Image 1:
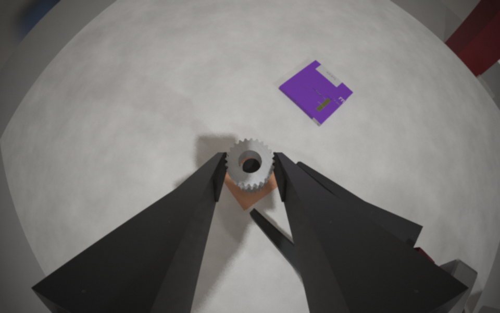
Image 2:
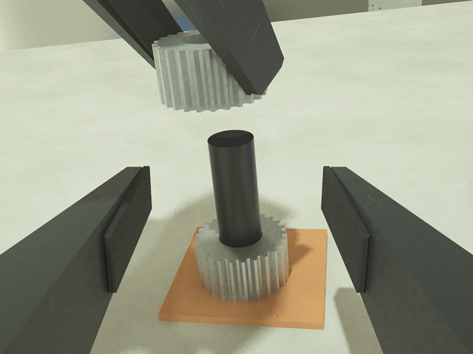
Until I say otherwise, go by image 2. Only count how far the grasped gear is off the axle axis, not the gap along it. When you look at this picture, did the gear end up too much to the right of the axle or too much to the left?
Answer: left
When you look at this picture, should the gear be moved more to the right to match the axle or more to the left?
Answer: right
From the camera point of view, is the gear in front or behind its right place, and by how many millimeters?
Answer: In front, 1.2 mm
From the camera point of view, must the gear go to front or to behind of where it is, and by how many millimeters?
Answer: To behind, 1.2 mm
